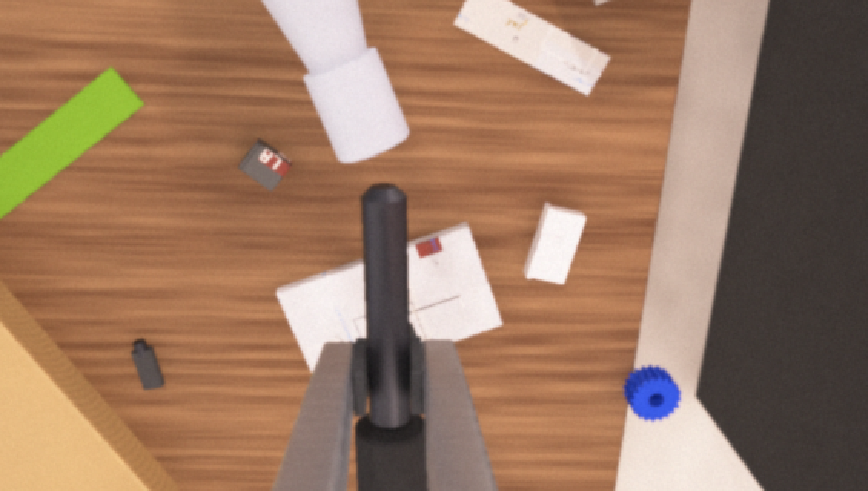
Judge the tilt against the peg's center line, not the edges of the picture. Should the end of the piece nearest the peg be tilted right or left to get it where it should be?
left
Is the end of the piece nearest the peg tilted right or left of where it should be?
right
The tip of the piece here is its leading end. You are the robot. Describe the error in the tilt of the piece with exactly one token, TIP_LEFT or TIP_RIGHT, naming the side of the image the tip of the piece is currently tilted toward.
TIP_RIGHT
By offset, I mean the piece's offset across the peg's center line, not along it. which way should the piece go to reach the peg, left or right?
right
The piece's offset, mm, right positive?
-1.4 mm
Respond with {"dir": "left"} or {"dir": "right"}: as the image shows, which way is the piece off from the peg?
{"dir": "left"}
